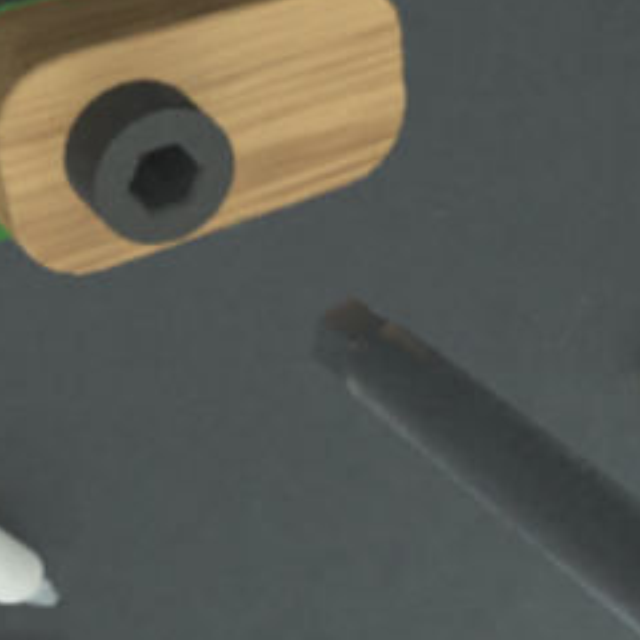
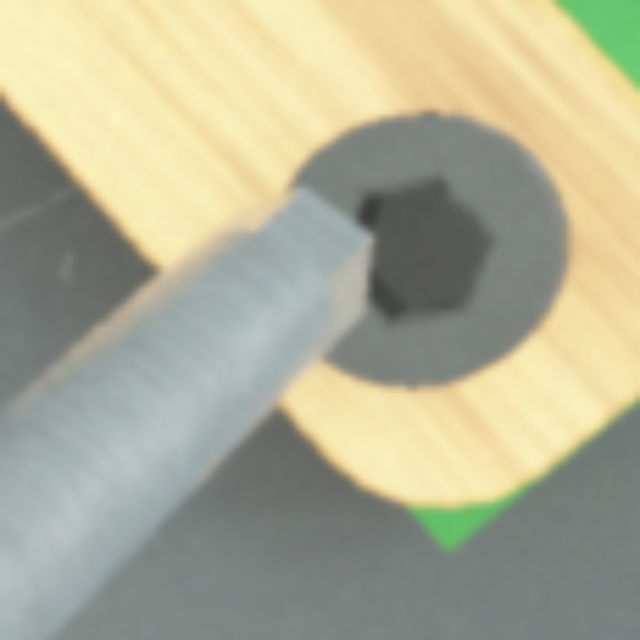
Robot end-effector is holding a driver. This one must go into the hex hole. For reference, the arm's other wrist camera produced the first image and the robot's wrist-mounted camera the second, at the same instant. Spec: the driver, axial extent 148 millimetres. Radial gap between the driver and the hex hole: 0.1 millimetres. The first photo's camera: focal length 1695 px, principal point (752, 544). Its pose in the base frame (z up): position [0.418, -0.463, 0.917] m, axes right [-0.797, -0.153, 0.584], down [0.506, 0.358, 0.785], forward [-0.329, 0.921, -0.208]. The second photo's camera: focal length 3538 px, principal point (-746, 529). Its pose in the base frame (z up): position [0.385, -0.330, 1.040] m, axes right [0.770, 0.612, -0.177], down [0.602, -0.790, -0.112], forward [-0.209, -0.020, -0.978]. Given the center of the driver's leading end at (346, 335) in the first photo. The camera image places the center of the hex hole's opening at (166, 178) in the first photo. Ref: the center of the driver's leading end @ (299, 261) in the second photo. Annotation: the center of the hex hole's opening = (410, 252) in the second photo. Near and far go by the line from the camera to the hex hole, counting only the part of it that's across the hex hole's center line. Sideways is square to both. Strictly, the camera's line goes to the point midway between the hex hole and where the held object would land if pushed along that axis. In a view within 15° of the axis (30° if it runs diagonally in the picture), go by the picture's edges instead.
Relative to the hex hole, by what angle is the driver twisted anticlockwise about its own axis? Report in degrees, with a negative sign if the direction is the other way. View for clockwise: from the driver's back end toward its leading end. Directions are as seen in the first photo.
+10
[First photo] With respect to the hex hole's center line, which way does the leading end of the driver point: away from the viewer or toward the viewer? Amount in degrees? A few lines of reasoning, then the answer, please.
Leading end at (346, 335)
50 mm back along its center line: (572, 512)
If it were straight, that would be at (616, 591)
The difference has a component of 70.9 px toward the viewer
At about 5.47 px/mm, that's 70.9 / 5.47 = 13.0 mm
Its back end leans asin(13.0 / 50) = 15° that way, so its leading end points away from the viewer
Final answer: Away, 15°
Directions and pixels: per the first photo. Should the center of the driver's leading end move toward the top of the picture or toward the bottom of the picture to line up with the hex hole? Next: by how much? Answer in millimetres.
Down, 1.3 mm
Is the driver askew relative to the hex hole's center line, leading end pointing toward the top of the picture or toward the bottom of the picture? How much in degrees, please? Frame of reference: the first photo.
Down, 3°
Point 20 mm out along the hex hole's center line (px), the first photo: (249, 257)
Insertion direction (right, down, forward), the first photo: [-0.66, -0.58, 0.48]
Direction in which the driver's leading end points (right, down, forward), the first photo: [-0.59, -0.42, 0.69]
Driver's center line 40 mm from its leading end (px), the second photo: (61, 486)
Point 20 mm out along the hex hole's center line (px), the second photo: (365, 266)
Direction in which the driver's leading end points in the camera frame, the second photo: [0.52, -0.34, 0.78]
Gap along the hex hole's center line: 39.0 mm
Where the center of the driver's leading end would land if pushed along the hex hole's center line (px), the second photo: (395, 235)
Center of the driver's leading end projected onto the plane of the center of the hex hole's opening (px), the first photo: (178, 175)
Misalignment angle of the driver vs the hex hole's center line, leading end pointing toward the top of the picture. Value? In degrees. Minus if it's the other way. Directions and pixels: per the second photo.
+14
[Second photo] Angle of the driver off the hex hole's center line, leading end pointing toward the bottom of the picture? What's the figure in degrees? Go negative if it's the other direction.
-14
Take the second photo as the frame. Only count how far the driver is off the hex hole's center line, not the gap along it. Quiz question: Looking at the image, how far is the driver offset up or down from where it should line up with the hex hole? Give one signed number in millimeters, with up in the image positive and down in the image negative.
+1.1 mm
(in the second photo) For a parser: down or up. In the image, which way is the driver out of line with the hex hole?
up
